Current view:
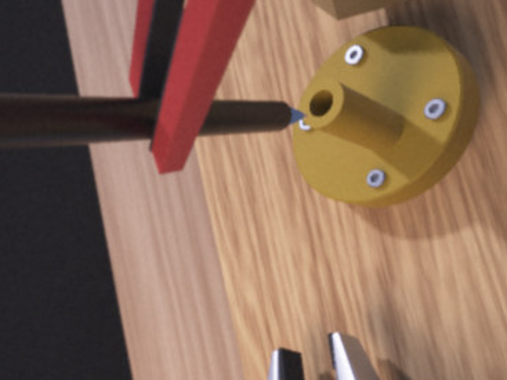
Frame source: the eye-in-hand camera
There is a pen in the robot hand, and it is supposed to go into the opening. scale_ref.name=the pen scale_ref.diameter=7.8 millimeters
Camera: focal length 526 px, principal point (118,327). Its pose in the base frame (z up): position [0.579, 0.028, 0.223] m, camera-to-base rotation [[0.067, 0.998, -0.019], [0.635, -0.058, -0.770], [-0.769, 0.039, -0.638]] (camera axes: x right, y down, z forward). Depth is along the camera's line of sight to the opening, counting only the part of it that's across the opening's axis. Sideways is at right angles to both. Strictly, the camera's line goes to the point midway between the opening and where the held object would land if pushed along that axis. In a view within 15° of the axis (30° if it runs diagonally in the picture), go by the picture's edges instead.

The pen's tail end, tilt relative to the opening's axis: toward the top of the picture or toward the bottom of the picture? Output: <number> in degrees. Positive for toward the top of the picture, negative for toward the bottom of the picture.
-8
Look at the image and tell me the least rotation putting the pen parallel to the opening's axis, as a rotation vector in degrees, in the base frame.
[5, -15, 0]
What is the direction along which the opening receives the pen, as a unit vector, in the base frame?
[0.00, 0.00, -1.00]
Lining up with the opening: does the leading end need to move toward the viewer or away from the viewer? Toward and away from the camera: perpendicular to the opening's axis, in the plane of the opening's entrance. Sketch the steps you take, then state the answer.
Leading end at (306,115), opening at (321,103)
Gap along the axis ≈ 18.1 mm
Pushed straight in, it lands at (338,128)
Its miss has a component of 26.8 px toward the viewer
Scale that way ≈ 2.68 px/mm
Offset = 26.8 / 2.68 = 10.0 mm
So: away
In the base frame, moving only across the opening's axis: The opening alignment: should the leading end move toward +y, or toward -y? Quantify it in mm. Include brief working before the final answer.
Move toward the bottom of the picture ≈ -4.6 mm, along [0.78, -0.62, 0.00]
Move away from the viewer ≈ 10.0 mm, along [-0.62, -0.78, 0.00]
y: -4.6 × -0.62 + 10.0 × -0.78 = -4.9 mm
So: -y, 4.9 mm
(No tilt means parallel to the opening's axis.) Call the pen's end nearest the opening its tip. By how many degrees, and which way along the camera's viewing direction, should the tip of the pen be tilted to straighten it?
13° toward the camera
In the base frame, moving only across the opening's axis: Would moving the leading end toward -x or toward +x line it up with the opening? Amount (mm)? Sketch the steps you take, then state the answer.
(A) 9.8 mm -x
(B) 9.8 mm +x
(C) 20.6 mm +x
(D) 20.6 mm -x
Move toward the bottom of the picture ≈ -4.6 mm, along [0.78, -0.62, 0.00]
Move away from the viewer ≈ 10.0 mm, along [-0.62, -0.78, 0.00]
x: -4.6 × 0.78 + 10.0 × -0.62 = -9.8 mm
So: A
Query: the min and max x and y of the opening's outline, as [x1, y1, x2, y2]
[309, 89, 333, 116]
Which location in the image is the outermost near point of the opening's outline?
(331,107)
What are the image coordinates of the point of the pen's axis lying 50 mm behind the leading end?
(212,117)
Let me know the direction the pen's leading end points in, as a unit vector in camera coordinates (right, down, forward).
[0.67, -0.28, 0.68]
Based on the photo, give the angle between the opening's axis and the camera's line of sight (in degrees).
34°
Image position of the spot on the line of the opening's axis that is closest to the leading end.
(289,89)
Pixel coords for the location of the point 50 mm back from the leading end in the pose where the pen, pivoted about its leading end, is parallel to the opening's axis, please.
(189,68)
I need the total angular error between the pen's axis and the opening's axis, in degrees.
15°
